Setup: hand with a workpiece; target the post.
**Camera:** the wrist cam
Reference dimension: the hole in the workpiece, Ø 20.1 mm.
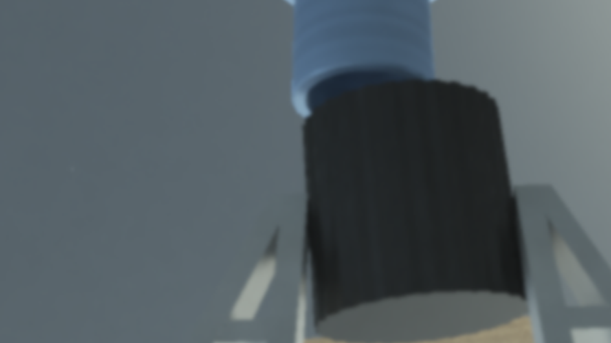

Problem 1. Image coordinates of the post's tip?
[364, 100]
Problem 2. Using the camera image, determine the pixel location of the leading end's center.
[400, 121]
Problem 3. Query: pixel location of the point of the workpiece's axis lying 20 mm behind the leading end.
[419, 287]
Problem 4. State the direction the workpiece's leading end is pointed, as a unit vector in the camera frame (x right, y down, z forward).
[-0.10, -0.86, 0.50]
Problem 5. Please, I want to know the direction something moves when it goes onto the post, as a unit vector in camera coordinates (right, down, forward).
[-0.03, -0.82, 0.58]
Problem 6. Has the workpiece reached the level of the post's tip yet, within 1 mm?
no
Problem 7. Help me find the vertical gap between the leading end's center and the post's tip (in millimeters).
4.7 mm
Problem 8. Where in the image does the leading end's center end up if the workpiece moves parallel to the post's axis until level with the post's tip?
[399, 86]
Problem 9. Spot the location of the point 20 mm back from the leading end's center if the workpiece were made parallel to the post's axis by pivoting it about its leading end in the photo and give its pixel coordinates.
[407, 283]
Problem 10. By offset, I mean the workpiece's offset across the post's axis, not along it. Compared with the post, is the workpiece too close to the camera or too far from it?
Too close
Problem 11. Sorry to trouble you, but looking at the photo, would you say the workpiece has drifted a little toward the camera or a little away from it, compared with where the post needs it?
toward
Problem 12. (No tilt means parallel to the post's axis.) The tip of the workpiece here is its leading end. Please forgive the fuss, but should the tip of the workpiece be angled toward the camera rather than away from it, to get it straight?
No
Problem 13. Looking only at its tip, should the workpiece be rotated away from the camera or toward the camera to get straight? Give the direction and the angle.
Away from the camera, 5°
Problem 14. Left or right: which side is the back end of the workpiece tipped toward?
Right
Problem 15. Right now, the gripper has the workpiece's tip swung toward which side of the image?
Left
